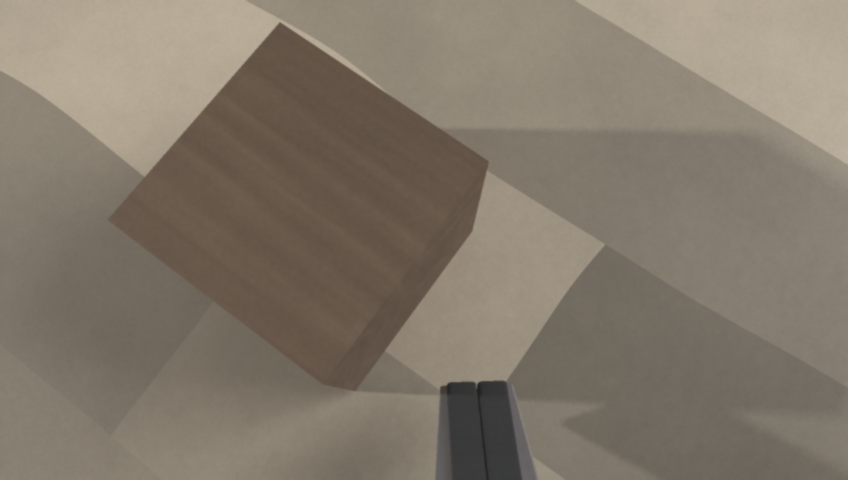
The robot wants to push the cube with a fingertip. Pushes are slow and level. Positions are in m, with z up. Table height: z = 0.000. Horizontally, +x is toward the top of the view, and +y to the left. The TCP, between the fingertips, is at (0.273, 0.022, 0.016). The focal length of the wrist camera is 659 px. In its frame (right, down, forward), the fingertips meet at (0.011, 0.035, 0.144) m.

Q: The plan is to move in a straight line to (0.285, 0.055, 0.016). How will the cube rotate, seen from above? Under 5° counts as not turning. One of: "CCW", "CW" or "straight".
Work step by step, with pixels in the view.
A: The push goes from (476, 399) to (331, 341).
In the view, it goes mostly left.
The center of mass is at (321, 226). Projected to the push's height, it's at (327, 236).
The push's line passes below the center of mass.
Pushing left, below the center of mass, turns it clockwise.
Answer: CW

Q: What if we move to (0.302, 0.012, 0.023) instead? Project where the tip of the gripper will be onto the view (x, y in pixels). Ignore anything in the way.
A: (524, 259)
